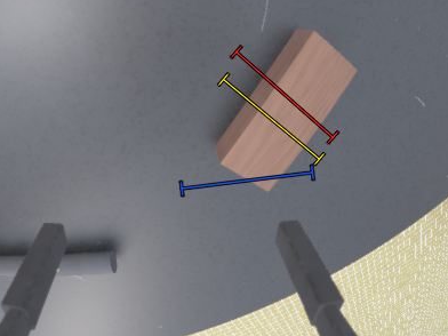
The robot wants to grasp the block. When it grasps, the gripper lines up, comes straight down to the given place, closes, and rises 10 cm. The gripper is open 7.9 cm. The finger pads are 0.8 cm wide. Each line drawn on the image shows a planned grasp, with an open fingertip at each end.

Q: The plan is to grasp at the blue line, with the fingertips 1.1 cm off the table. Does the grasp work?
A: No
